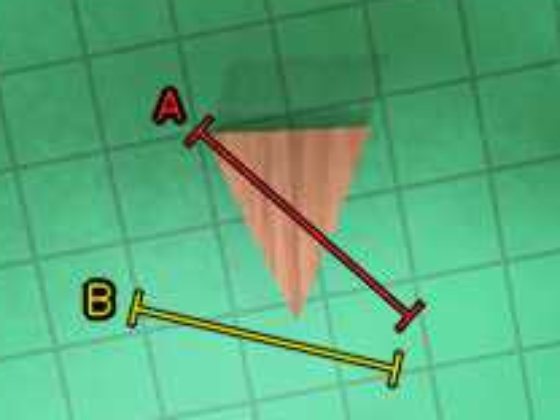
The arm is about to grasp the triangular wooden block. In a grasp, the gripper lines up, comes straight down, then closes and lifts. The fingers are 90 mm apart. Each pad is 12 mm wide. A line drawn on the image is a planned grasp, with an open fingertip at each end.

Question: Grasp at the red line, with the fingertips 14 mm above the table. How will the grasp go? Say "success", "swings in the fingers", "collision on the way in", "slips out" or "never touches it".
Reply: success
